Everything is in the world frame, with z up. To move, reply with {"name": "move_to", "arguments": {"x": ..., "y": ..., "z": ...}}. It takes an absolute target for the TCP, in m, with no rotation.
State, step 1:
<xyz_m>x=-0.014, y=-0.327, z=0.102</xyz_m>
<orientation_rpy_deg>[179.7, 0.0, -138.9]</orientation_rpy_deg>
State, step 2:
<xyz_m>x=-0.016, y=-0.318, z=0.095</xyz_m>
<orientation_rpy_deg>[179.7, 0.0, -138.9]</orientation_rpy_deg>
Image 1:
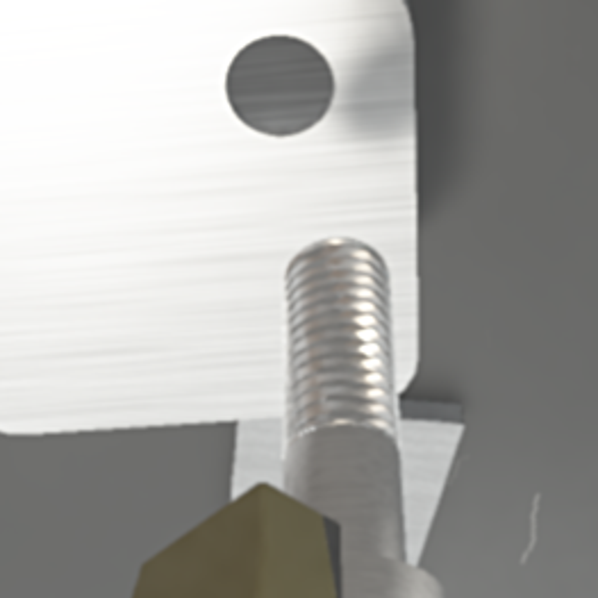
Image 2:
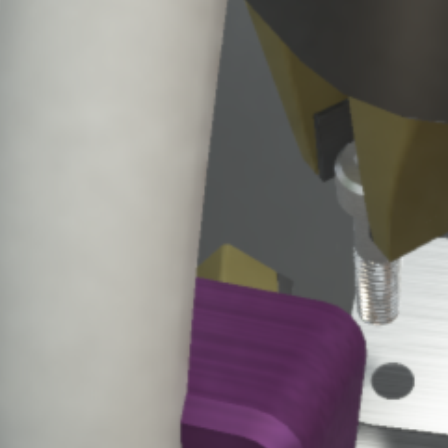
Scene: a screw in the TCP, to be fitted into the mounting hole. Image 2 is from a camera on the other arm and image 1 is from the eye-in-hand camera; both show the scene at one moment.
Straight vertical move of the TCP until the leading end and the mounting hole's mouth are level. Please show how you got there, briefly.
Now at x=-0.016, y=-0.318, z=0.095
Move by x=0.000, y=0.000, z=-0.021
x: -0.016 + 0.000 = -0.016
y: -0.318 + 0.000 = -0.318
z: 0.095 - 0.021 = 0.074
Answer: {"name": "move_to", "arguments": {"x": -0.016, "y": -0.318, "z": 0.074}}

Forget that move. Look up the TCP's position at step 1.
x=-0.014, y=-0.327, z=0.102

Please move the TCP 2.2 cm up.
{"name": "move_to", "arguments": {"x": -0.016, "y": -0.318, "z": 0.117}}
